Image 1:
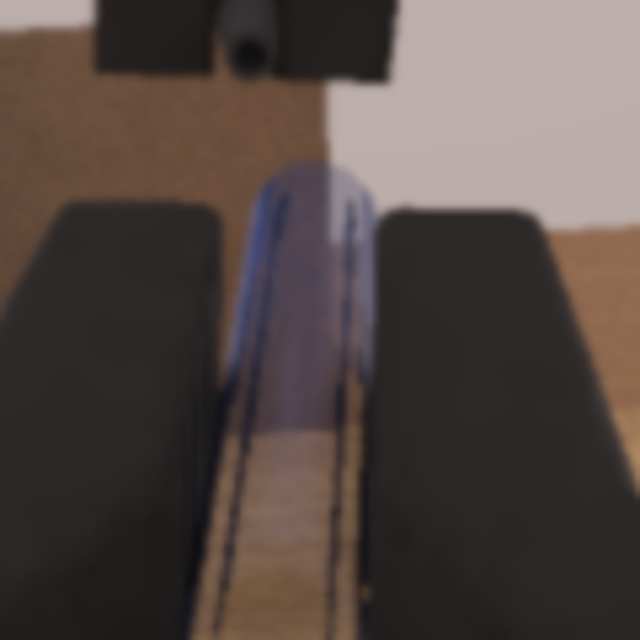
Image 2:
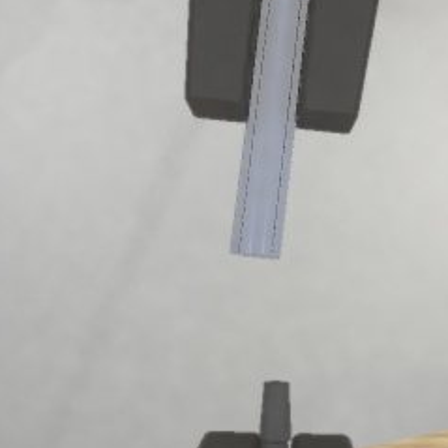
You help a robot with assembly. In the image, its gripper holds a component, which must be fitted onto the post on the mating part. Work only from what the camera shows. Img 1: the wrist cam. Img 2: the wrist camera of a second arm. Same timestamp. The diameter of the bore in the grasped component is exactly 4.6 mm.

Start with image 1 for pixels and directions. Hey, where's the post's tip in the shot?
[250, 56]

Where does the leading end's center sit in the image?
[315, 221]

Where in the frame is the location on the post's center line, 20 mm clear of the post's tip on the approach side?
[258, 182]

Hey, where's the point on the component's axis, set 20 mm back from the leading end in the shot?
[296, 402]

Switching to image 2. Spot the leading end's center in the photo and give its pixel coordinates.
[254, 256]

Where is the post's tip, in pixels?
[276, 382]

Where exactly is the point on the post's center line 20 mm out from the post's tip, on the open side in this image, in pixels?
[279, 226]

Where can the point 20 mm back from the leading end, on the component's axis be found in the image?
[271, 114]

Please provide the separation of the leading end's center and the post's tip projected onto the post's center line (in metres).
0.0161

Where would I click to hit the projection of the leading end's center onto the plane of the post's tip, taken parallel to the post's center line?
[251, 378]

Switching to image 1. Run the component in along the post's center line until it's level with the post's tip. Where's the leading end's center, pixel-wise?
[301, 115]

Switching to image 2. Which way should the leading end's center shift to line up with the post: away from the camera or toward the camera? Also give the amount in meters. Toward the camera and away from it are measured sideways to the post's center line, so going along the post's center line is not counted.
0.0038 m toward

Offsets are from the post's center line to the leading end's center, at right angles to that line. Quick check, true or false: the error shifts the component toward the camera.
False

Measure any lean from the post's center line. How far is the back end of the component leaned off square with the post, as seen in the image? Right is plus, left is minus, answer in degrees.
5.3°

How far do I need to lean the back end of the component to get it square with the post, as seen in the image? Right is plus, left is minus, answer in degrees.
-5.3°

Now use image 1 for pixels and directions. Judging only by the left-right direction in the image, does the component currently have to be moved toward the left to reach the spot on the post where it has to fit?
Yes
